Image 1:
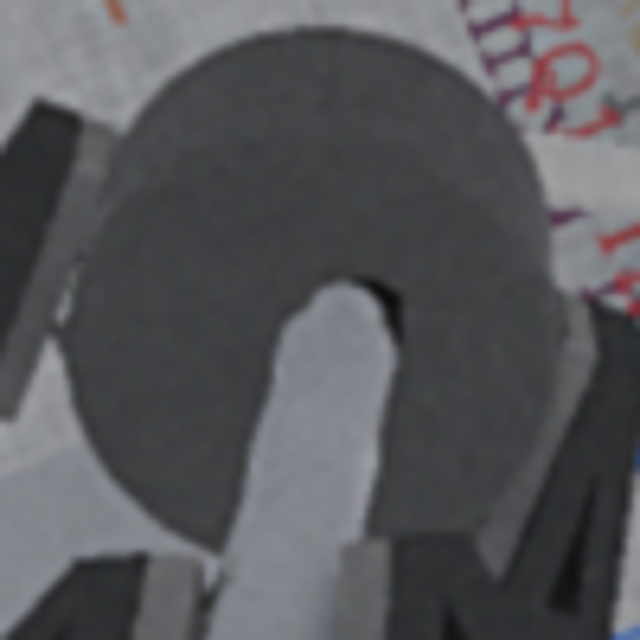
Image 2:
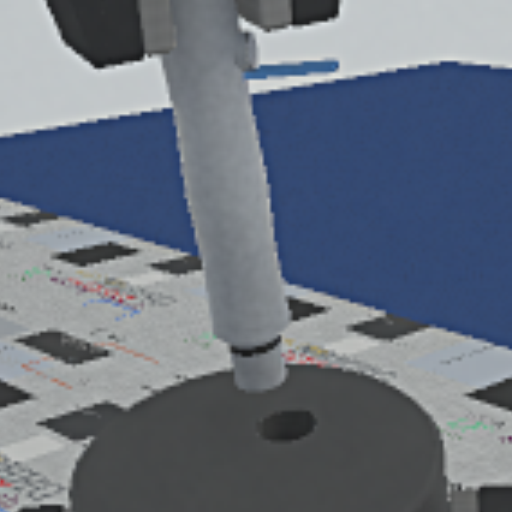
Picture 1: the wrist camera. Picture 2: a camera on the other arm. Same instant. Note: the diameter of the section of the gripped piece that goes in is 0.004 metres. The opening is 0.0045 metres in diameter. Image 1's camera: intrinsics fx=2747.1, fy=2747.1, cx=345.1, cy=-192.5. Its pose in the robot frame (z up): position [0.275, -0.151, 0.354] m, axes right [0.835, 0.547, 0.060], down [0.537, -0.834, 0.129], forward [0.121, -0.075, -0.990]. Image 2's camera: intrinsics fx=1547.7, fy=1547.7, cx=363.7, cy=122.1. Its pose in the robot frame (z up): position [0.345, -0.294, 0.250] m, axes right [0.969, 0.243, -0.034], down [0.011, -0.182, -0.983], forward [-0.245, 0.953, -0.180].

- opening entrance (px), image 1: [367, 316]
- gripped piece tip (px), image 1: [344, 317]
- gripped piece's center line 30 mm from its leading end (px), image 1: [282, 608]
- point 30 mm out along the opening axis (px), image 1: [345, 619]
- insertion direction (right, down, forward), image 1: [0.04, -0.28, 0.96]
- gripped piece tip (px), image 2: [261, 378]
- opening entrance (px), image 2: [286, 424]
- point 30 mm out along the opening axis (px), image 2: [245, 56]
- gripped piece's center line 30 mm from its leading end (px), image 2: [194, 6]
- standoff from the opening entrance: 3.5 mm
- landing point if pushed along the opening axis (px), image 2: [265, 418]
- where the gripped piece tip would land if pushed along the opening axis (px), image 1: [346, 289]
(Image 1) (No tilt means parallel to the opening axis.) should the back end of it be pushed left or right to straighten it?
right
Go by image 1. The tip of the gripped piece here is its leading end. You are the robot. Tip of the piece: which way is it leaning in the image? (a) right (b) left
a
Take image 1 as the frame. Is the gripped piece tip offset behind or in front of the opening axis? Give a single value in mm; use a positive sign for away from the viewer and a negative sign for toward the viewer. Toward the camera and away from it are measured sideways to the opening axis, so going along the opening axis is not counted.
-1.6
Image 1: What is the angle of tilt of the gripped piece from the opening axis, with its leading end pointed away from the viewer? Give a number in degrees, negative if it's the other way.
2
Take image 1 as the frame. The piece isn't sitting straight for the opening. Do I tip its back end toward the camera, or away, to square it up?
Away
